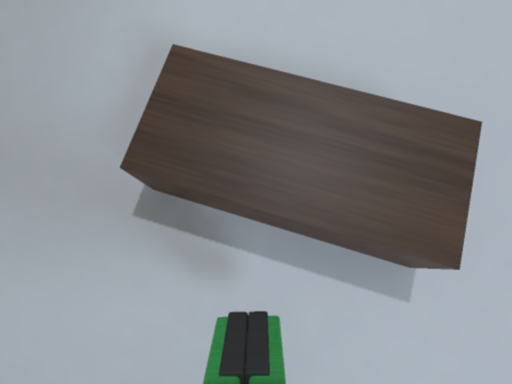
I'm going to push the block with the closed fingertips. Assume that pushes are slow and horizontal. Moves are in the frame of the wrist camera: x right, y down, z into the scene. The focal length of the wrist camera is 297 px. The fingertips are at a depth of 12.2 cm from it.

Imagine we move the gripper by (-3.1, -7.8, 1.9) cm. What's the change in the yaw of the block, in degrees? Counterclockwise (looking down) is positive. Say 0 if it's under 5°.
-21

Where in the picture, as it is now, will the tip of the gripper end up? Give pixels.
(184, 144)

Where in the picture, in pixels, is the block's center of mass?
(296, 160)

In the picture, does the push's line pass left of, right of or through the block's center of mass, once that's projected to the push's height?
Left of it

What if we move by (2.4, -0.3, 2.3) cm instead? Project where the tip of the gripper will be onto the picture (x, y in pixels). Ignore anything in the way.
(299, 297)

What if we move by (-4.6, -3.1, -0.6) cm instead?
(130, 252)
